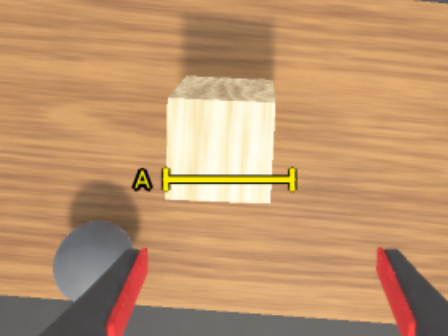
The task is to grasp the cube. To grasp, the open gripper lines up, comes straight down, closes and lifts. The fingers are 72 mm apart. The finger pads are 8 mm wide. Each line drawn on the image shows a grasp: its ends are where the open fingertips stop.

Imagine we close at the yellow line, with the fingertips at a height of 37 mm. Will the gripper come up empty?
No
